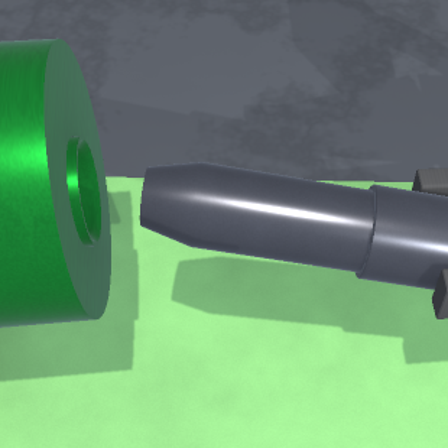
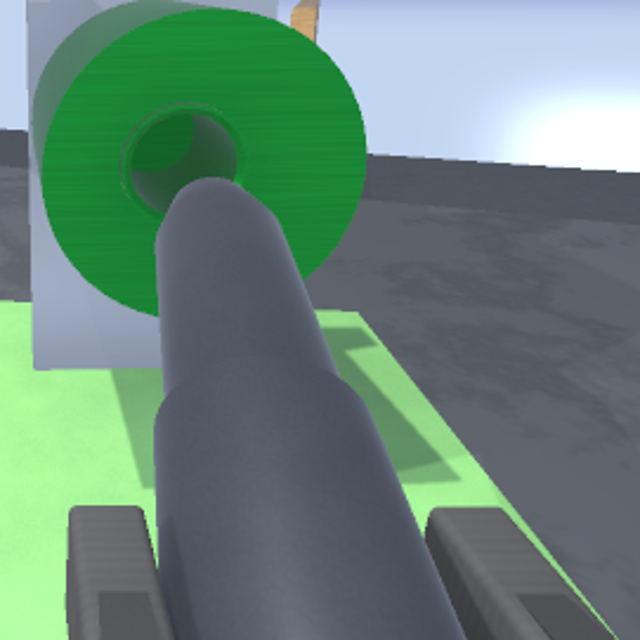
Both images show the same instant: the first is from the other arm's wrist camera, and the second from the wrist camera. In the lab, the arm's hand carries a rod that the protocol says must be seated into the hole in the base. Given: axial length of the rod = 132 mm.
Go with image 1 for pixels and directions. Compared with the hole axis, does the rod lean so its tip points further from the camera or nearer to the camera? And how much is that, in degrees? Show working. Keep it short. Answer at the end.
If it were straight, the rod would be seen about 83° from end-on
It's seen about 84° from end-on
Its tail end leans 84 - 83 = 1° further from the camera, so its tip points nearer to the camera
Answer: nearer, 1 deg
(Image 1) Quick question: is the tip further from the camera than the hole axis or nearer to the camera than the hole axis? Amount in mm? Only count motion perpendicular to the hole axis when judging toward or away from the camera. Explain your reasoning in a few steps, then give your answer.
Image 1: tip at (144, 196), hole at (90, 191)
Image 2: tip at (211, 212), hole at (185, 167)
Let g be the gap along the axis, d the offset away from image 1's camera, and s the offset downward in image 1
s ≈ 3.2 mm
In image 1 it looks 18.9 mm out along the axis: 0.98 g + 0.19 d = 18.9
In image 2 it looks 13.8 mm out along the axis: 0.36 g + 0.93 d - 0.03 s = 13.8
Solving: g = 17.7 mm, d = 8.1 mm
Answer: further, 8.1 mm
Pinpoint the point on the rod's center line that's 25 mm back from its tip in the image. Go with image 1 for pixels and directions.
(213, 207)
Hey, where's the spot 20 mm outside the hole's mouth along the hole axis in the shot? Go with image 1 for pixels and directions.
(147, 187)
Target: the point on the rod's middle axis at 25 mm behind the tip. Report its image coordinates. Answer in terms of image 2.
(221, 260)
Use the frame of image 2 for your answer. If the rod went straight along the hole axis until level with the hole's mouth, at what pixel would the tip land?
(194, 193)
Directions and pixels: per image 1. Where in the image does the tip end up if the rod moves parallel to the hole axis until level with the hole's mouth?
(95, 200)
